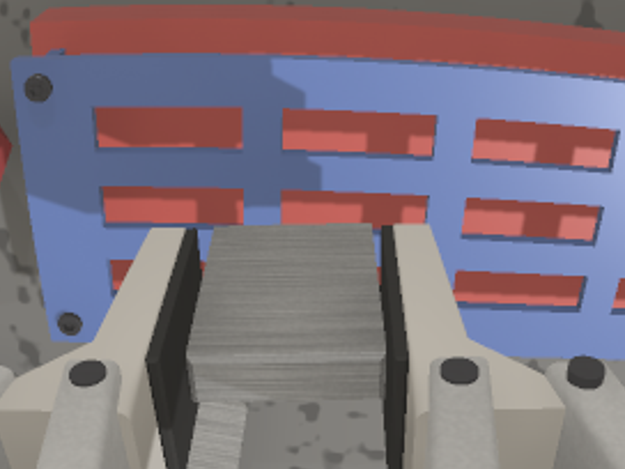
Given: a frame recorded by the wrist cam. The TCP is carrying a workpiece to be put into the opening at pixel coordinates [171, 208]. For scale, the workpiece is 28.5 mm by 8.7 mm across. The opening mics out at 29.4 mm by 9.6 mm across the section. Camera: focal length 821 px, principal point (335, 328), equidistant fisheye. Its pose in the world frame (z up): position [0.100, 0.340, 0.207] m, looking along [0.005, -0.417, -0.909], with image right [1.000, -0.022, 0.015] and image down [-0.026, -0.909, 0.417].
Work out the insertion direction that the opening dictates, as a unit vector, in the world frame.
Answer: [0.01, 0.18, -0.98]
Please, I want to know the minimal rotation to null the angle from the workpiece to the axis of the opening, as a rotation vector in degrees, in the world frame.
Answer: [0, -1, 0]
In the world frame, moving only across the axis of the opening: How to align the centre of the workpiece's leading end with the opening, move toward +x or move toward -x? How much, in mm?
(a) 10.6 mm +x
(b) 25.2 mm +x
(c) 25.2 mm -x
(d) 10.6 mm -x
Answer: c
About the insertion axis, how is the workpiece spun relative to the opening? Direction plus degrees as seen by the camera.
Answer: CCW 3.2°
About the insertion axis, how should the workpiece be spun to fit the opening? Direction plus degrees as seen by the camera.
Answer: CW 3.2°
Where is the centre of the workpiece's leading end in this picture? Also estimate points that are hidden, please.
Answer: (293, 242)
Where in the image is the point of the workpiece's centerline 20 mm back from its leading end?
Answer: (290, 302)
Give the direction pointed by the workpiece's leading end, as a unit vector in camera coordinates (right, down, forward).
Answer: [-0.02, -0.58, 0.82]
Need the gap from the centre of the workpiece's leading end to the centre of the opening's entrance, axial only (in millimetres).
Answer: 14.2
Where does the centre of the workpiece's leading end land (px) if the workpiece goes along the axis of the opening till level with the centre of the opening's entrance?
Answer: (296, 207)
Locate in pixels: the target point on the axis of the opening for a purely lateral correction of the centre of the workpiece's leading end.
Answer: (158, 242)
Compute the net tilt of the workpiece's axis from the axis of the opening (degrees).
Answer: 0.7
